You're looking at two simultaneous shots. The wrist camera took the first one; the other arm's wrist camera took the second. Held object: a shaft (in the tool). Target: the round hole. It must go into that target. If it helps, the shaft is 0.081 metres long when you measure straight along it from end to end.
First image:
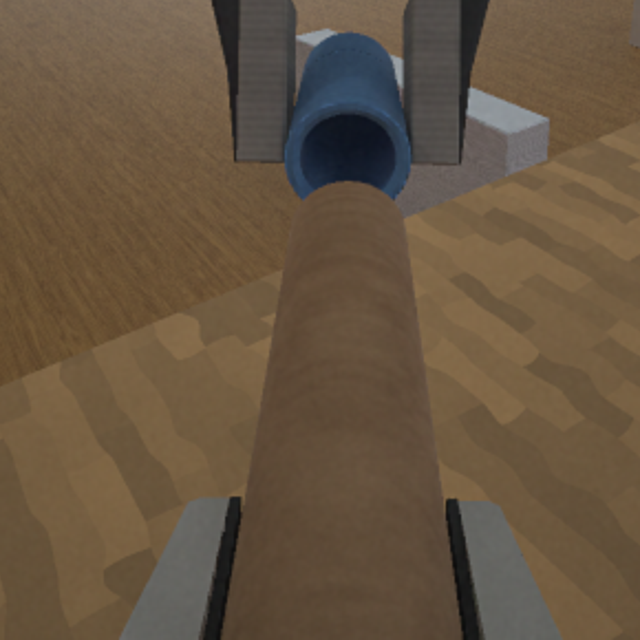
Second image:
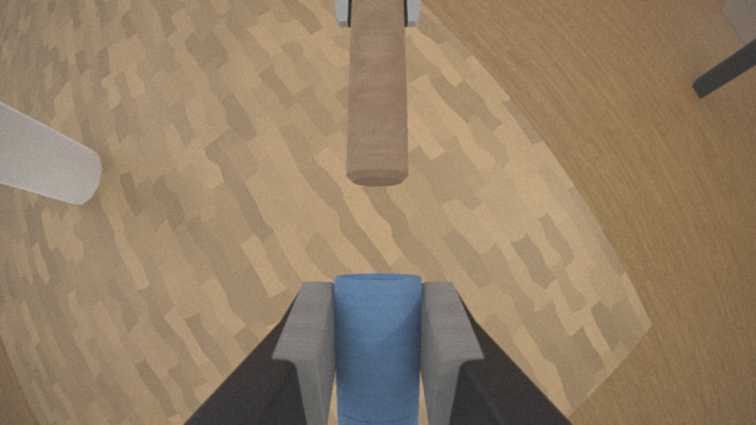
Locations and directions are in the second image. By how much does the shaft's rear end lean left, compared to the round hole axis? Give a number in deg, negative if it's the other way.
0
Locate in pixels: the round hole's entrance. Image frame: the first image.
(347, 162)
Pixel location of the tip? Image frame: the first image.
(348, 228)
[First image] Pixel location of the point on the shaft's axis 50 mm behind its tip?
(344, 462)
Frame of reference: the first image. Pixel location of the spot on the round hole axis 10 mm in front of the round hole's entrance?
(347, 182)
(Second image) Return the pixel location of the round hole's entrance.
(378, 276)
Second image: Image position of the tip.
(377, 182)
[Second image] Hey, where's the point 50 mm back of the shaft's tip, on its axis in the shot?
(377, 39)
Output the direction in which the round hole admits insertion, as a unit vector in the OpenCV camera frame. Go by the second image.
[0.00, 1.00, -0.10]
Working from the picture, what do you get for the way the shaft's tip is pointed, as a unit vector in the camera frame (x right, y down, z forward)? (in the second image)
[0.00, 1.00, -0.10]
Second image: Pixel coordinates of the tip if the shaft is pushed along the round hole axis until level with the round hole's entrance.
(377, 276)
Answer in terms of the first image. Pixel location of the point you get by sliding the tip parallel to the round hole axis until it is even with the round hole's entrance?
(348, 162)
